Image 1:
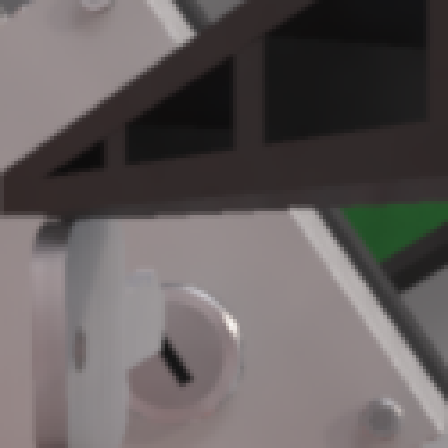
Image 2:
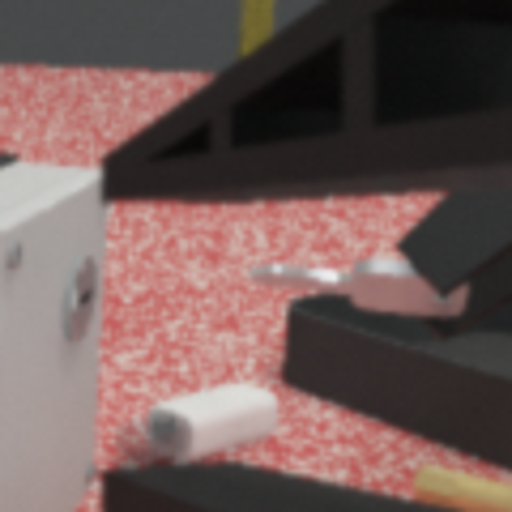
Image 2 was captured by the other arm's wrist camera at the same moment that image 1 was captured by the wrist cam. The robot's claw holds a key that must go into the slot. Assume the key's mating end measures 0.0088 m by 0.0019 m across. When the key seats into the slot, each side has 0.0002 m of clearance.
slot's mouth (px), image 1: (169,355)
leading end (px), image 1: (157,306)
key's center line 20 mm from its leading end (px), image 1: (114,326)
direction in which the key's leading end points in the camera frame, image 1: [0.38, -0.07, 0.92]
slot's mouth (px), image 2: (85,298)
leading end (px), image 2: (249,272)
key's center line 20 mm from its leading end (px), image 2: (349,282)
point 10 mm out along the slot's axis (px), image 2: (130,303)
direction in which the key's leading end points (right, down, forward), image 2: [-0.96, -0.10, 0.26]
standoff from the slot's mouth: 35 mm
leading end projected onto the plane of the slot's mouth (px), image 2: (83,255)
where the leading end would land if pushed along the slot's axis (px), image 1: (218,291)
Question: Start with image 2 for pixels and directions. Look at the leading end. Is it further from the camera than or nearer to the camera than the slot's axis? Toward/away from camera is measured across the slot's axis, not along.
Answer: nearer
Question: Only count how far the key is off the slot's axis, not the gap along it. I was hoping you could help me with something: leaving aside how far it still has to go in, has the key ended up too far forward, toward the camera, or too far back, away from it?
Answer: forward
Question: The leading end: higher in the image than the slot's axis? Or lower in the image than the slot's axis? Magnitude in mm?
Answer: higher, 9 mm
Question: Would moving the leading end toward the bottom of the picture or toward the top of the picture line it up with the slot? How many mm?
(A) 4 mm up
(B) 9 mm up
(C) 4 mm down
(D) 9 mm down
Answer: D
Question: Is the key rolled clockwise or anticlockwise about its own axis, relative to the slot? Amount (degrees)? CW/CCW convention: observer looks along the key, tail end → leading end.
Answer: clockwise, 33.0°
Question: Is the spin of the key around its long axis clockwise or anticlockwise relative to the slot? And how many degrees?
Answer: clockwise, 33.0°
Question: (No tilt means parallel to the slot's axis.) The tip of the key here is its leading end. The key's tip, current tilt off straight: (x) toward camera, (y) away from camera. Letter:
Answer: x
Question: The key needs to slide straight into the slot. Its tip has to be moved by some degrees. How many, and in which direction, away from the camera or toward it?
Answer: 2.4 degrees, away from the camera.
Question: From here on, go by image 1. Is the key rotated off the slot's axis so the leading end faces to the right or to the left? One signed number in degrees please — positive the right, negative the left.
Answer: -1.3
